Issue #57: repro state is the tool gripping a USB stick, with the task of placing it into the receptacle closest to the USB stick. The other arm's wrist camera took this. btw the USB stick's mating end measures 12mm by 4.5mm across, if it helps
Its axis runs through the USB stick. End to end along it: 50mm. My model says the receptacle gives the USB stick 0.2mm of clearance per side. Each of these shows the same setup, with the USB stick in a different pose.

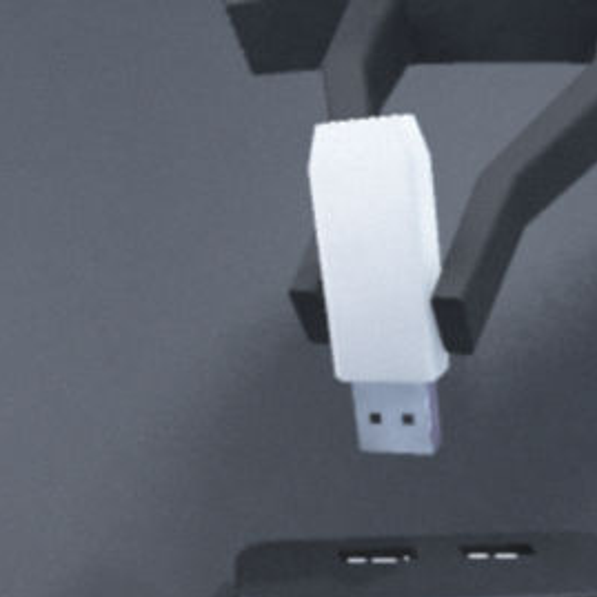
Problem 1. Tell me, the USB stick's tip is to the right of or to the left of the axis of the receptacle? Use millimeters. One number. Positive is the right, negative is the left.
2.9

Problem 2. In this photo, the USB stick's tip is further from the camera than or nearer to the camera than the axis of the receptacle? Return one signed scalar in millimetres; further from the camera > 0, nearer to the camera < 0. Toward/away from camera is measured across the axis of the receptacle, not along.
2.8

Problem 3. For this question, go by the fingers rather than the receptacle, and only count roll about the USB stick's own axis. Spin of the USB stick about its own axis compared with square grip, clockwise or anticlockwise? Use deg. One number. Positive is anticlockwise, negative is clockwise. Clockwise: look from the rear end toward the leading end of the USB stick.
0

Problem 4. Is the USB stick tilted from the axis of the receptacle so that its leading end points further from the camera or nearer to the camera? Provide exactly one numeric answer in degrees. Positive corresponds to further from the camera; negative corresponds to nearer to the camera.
7

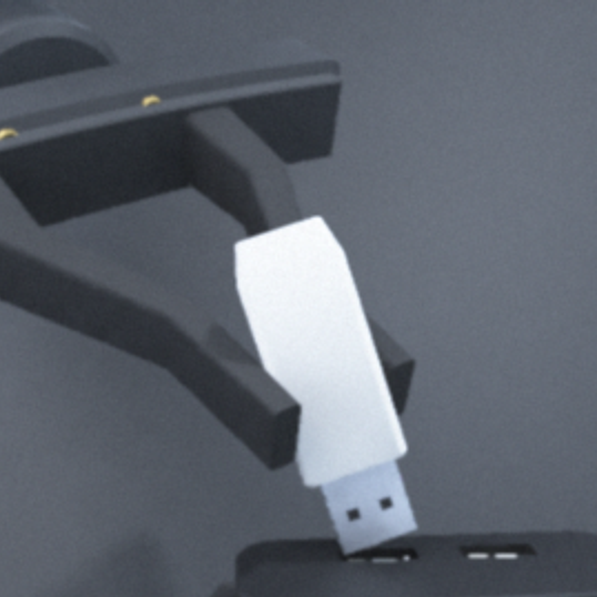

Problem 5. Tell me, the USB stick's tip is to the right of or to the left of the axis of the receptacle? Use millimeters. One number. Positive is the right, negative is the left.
0.1

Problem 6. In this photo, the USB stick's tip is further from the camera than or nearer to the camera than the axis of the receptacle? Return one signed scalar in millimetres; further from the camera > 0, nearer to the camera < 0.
-0.1

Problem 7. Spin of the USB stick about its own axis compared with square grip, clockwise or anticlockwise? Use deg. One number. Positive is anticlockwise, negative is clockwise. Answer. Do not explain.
-28

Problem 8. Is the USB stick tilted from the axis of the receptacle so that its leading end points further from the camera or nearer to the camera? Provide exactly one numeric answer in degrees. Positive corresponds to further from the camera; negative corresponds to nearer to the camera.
-5

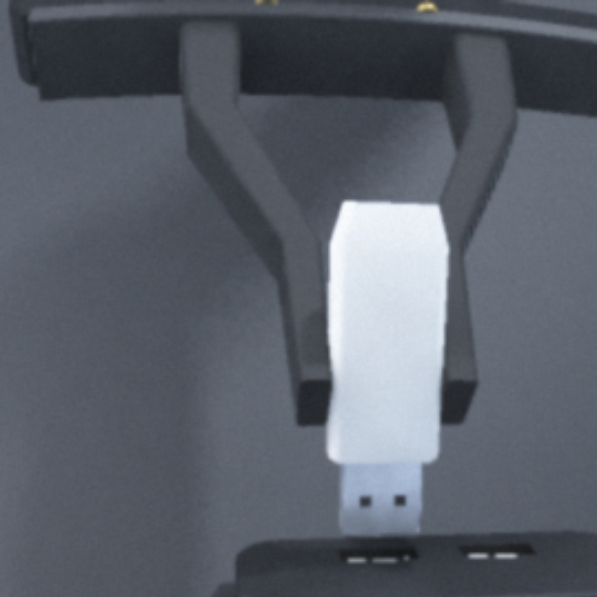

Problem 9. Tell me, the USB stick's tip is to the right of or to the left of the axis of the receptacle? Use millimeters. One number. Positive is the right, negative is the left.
0.0

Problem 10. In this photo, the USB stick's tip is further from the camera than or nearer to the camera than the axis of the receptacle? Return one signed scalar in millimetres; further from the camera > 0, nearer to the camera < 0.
0.0

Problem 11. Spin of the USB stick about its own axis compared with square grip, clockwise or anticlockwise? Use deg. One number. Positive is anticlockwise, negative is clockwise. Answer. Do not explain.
0

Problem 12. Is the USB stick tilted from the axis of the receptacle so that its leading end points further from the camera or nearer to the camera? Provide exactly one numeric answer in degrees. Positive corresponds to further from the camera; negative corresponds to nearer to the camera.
0

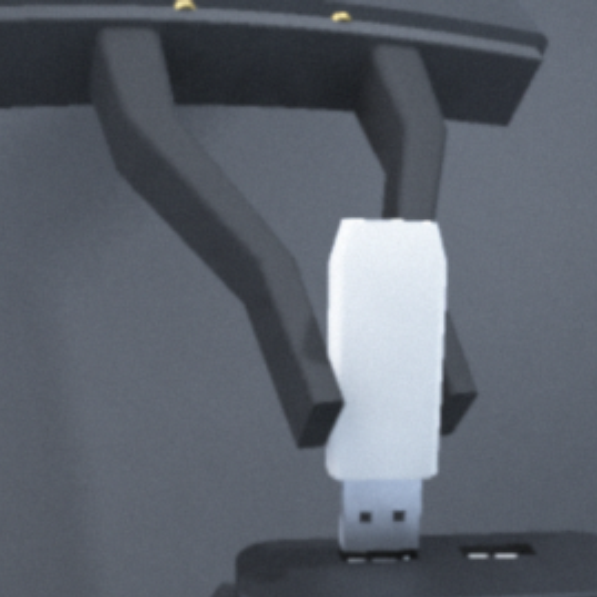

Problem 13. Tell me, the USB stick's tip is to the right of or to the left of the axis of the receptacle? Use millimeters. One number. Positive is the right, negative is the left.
0.0

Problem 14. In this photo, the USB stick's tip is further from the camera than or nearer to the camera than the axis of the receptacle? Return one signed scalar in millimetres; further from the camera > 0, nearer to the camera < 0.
0.0

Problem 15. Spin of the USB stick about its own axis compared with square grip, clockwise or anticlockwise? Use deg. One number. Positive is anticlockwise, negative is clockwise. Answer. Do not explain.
-16

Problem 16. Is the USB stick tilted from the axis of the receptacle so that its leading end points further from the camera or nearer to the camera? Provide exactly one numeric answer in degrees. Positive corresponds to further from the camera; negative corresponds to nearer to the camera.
0

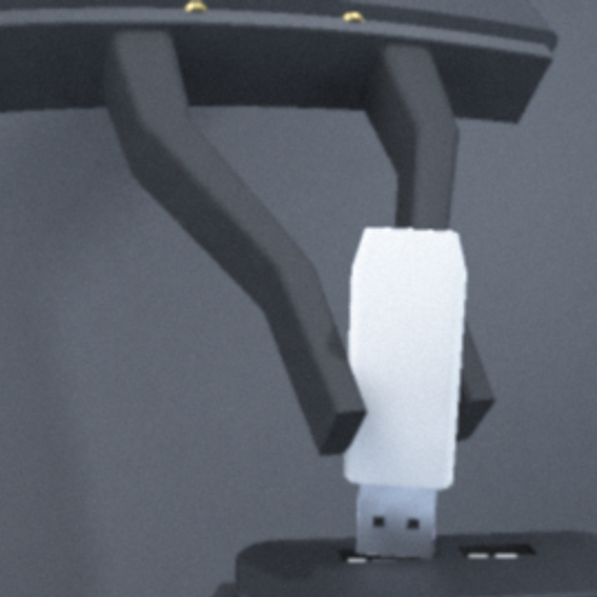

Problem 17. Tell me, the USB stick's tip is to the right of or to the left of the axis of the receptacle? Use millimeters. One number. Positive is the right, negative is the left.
2.7

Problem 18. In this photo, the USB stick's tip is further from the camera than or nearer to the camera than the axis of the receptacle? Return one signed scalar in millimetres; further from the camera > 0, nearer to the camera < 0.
0.7

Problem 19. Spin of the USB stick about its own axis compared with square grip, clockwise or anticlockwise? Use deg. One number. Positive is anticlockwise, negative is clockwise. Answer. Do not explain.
-31

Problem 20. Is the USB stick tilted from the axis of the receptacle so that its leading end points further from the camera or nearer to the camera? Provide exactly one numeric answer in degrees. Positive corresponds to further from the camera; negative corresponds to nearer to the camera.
-1

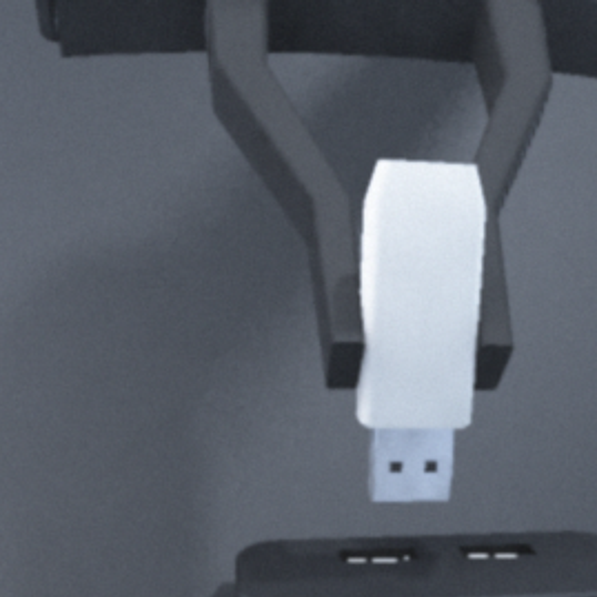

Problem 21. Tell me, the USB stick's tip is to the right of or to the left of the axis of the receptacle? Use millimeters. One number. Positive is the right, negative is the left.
4.4

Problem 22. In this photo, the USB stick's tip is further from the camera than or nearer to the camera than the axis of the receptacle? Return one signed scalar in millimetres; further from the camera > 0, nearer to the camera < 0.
-1.1

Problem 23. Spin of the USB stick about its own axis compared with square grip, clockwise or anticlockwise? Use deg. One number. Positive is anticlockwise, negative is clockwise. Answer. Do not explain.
0

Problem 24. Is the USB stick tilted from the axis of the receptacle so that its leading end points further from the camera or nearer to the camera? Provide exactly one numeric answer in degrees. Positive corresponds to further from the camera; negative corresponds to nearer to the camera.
2

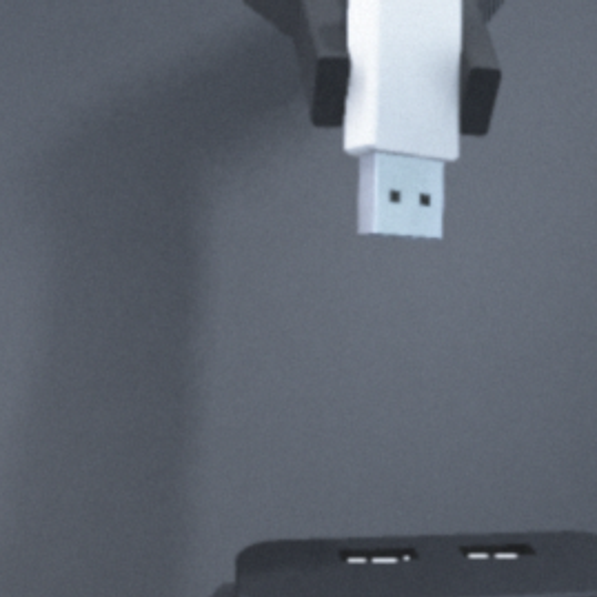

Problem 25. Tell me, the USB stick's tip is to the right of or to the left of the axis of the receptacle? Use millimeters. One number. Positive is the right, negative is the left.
1.6

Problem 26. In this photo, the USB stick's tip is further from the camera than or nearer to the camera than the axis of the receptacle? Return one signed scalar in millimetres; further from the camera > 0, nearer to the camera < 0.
0.2

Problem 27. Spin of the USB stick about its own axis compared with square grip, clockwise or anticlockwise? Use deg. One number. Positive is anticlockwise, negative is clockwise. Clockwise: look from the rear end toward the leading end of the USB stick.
25

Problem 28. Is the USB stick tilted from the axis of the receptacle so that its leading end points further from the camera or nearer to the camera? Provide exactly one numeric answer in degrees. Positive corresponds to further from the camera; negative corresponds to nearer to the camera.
-6

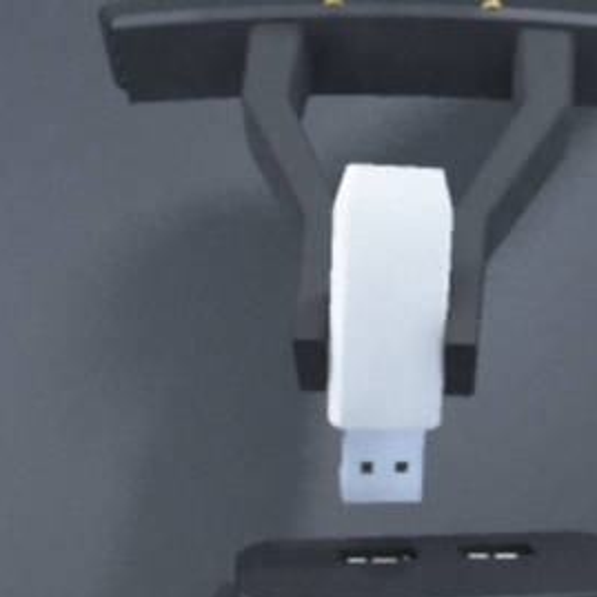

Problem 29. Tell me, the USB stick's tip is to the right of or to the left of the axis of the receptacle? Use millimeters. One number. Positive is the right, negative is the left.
0.0

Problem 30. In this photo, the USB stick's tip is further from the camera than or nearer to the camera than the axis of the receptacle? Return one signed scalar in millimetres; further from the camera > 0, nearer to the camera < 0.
0.0

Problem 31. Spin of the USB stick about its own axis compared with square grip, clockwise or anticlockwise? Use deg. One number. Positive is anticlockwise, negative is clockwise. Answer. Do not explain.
13

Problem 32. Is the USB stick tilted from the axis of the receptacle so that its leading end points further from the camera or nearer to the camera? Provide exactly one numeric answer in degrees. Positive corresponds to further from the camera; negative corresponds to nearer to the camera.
0
